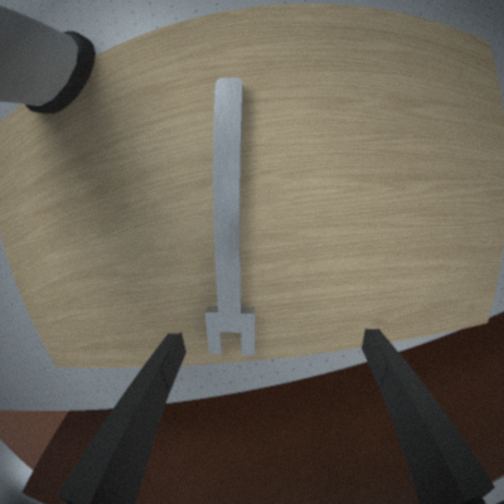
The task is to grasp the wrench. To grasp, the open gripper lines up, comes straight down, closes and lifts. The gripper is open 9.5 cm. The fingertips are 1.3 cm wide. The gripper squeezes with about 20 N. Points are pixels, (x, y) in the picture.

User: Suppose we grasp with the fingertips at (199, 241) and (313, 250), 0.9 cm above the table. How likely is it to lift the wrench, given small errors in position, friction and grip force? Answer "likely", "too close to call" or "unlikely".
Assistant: likely
